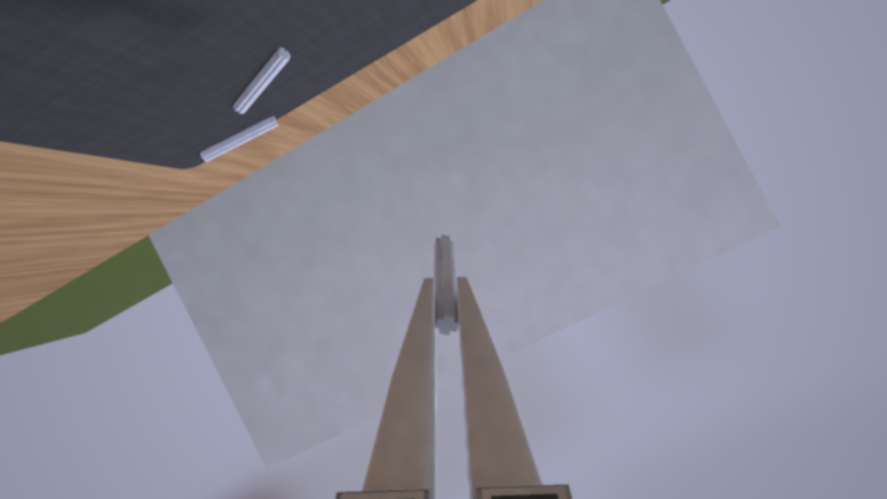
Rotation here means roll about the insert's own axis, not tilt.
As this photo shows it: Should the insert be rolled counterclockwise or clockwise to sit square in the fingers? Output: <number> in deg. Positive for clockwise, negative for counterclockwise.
-17

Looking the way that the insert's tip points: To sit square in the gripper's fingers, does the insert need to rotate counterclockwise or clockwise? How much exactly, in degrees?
counterclockwise, 17°
